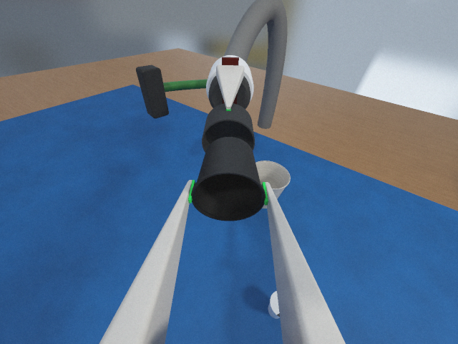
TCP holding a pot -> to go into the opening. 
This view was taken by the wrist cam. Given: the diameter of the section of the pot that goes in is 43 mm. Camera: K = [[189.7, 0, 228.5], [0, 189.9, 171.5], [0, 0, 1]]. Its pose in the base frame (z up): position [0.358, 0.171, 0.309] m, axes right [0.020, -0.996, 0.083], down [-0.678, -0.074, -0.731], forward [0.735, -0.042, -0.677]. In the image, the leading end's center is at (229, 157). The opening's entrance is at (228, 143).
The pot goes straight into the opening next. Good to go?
Yes. It's lined up and straight, so guide it straight in.

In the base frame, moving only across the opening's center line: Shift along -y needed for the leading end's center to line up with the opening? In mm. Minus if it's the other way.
-1.4

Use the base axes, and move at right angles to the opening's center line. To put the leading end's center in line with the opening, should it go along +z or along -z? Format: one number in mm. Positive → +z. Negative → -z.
-1.2

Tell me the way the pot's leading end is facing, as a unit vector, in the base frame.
[1.00, 0.00, -0.01]

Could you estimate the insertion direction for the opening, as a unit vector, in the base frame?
[1.00, 0.00, -0.01]
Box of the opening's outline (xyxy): [203, 120, 253, 163]
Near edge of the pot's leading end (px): (230, 136)
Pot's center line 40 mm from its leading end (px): (228, 191)
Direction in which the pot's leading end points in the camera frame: [0.02, -0.67, 0.74]
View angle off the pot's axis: 38 degrees
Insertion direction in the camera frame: [0.02, -0.67, 0.74]
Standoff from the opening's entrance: 23.1 mm
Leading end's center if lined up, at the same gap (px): (227, 158)
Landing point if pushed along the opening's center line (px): (229, 143)
